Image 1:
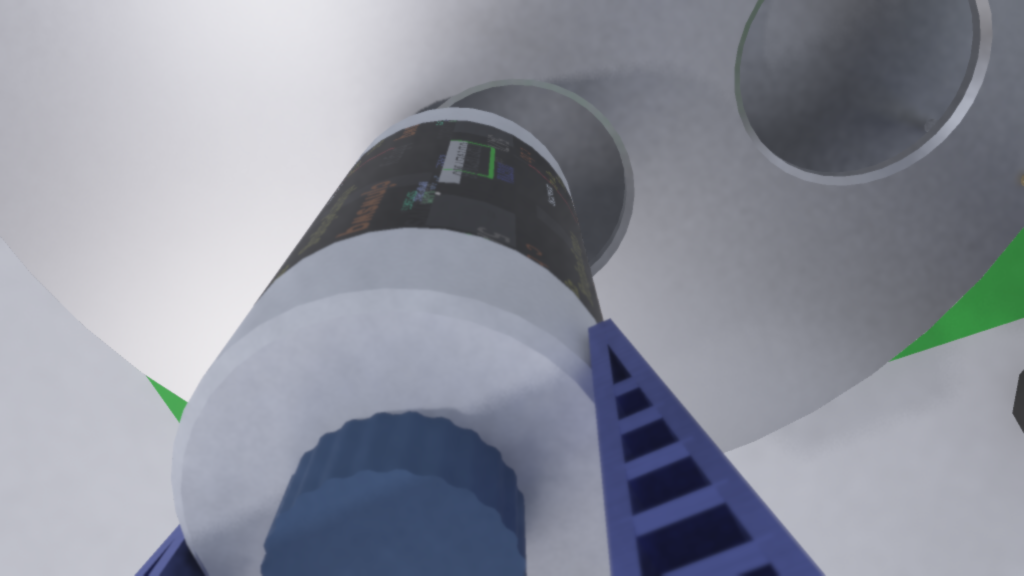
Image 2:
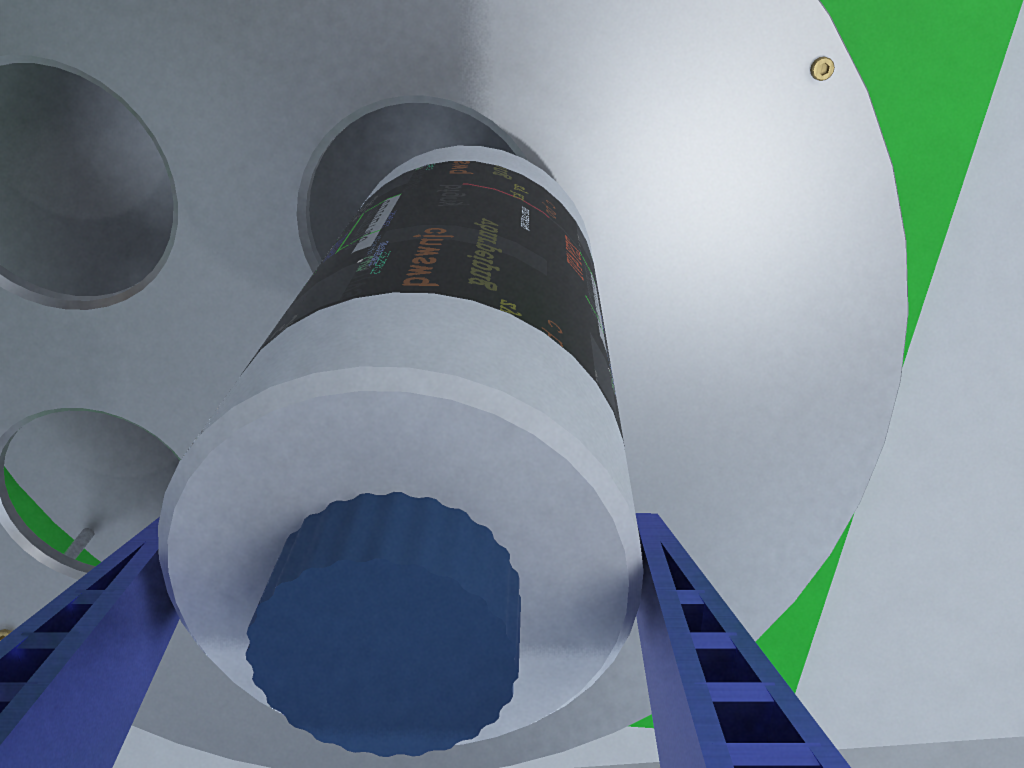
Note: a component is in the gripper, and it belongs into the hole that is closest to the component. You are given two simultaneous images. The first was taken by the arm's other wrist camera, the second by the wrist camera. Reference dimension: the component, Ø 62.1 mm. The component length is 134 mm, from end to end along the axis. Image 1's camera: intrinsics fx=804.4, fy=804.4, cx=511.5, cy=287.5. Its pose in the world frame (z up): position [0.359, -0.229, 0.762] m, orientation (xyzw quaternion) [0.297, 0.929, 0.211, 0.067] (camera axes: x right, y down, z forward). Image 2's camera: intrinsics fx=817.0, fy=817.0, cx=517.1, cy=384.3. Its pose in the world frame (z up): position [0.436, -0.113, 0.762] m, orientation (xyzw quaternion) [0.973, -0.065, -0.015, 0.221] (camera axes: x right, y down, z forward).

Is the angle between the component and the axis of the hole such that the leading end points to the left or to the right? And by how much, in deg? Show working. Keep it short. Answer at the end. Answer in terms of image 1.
Leading end at [458, 221]
50 mm back along its center line: [445, 295]
If it were straight, that would be at [445, 305]
The difference has a component of 0.1 px to the right
At about 4.7 px/mm, that's 0.1 / 4.7 = 0.0 mm
Its back end leans asin(0.0 / 50) = 0° that way
=> 0 deg
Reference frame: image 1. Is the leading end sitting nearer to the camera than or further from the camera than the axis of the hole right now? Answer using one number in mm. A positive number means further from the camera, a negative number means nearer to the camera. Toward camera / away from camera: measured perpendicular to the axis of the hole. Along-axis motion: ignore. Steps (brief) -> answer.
Image 1: leading end at [458, 221], hole at [516, 198]
Image 2: leading end at [471, 266], hole at [421, 226]
Let g be the gap along the axis, d the offset away from image 1's camera, and s the offset to the right in image 1
s ≈ -15.5 mm
In image 1 it looks 6.1 mm out along the axis: 0.33 g + 0.94 d + 0.1 s = 6.1
In image 2 it looks 4.2 mm out along the axis: 0.28 g - 0.95 d - 0.13 s = 4.2
Solving: g = 16.2 mm, d = 2.5 mm
=> +2.5
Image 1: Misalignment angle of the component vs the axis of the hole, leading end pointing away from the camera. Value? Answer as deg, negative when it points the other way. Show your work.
If it were straight, the component would be seen about 21° from end-on
It's seen about 18° from end-on
Its back end leans 21 - 18 = 3° nearer to the camera, so its leading end points further from the camera
=> +3
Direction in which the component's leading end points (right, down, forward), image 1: [0.00, -0.39, 0.92]
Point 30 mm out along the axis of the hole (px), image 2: [408, 258]
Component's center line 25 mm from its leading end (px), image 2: [463, 303]
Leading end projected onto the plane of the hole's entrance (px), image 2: [474, 248]
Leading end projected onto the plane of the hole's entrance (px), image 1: [462, 201]
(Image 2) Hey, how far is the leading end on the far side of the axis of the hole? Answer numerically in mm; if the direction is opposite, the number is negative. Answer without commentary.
+1.7
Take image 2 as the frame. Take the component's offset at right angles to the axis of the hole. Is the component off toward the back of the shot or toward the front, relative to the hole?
Toward the back
